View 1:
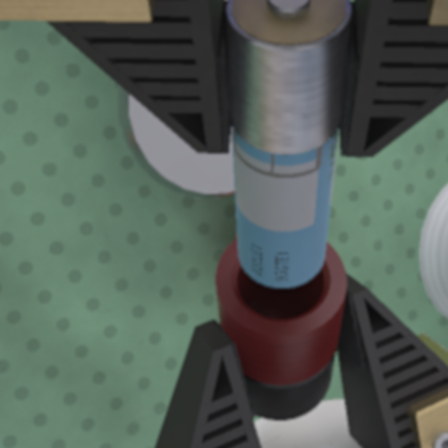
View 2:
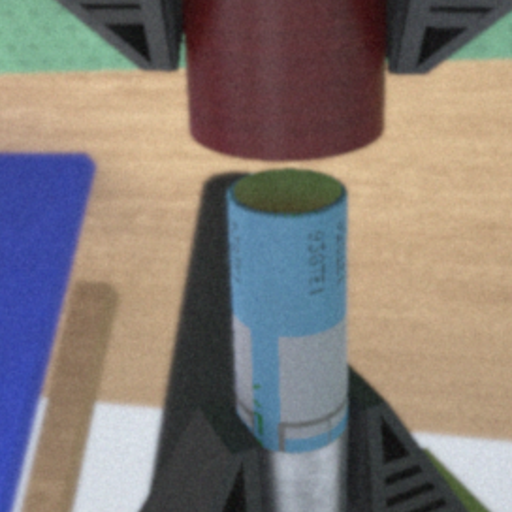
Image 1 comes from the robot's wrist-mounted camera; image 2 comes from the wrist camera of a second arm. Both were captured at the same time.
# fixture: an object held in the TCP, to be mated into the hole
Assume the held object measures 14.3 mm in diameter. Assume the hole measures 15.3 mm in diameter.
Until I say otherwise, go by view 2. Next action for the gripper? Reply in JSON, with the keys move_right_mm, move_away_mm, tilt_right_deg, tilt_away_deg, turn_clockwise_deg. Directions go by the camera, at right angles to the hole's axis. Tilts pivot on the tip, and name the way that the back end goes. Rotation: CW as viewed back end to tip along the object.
{"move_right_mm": 0.0, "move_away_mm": 0.0, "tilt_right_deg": 0, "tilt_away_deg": 0, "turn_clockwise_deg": 0}

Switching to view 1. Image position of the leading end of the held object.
(281, 251)

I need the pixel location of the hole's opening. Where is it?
(280, 277)

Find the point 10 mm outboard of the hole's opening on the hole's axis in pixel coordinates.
(281, 245)

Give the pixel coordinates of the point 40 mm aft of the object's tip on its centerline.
(286, 71)

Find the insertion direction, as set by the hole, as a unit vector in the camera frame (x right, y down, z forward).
[0.04, 0.61, 0.79]

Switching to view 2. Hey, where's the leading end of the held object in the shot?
(287, 188)

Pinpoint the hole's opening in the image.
(286, 125)

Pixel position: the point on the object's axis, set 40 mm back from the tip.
(292, 462)

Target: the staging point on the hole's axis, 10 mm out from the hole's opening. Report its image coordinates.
(287, 203)

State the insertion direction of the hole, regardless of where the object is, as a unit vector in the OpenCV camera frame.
[-0.04, -0.94, -0.33]

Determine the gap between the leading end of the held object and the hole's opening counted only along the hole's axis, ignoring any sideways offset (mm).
8.1 mm

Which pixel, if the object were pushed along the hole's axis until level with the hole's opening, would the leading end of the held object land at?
(286, 125)

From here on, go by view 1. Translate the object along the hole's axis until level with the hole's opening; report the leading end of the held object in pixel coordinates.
(280, 277)
